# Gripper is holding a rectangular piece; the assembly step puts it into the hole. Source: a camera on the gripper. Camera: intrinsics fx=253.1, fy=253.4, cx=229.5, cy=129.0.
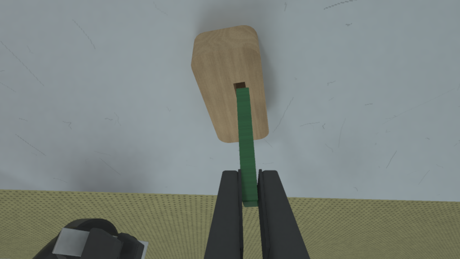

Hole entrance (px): (240, 89)
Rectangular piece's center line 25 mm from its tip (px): (246, 138)
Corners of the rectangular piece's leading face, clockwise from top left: (237, 88), (247, 87), (249, 98), (239, 99)
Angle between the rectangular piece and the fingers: 18°
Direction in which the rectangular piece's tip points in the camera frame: [-0.03, -0.87, 0.49]
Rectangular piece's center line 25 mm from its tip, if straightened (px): (245, 133)
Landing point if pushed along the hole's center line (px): (242, 73)

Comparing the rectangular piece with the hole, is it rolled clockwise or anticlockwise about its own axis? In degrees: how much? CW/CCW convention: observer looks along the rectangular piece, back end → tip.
3° clockwise

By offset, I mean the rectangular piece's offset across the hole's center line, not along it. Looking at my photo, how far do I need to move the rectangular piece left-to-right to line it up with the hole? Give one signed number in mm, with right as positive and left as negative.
-1.4 mm

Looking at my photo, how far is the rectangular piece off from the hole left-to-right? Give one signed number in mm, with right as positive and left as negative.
+1.4 mm

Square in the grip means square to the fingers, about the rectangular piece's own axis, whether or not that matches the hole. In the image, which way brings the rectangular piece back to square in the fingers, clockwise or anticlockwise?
clockwise

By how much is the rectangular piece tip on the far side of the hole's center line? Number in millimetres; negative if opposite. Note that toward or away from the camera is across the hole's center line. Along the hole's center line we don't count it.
-11.3

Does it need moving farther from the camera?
Yes.

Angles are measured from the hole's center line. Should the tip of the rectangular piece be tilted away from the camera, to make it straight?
Yes

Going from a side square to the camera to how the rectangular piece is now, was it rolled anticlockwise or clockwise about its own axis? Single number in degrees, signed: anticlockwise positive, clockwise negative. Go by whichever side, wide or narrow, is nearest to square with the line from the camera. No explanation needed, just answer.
3
